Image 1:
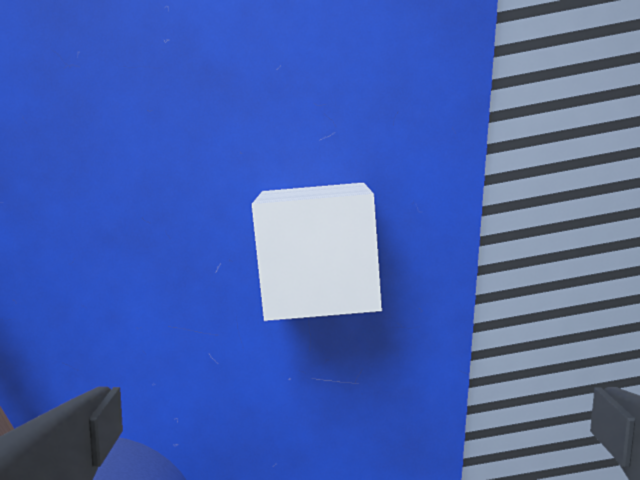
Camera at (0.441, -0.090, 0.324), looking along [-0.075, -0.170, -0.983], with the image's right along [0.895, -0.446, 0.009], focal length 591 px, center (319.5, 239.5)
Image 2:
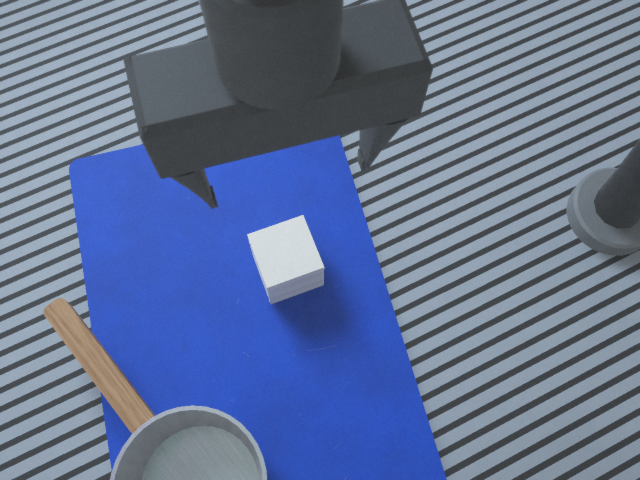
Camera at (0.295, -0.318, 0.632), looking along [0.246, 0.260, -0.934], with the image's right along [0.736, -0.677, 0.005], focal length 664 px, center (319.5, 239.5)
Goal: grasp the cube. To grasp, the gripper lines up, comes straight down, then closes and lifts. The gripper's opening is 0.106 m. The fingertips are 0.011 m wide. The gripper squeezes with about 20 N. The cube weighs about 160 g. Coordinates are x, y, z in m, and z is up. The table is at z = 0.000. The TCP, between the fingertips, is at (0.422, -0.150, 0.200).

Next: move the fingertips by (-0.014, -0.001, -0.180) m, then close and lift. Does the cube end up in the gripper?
Yes
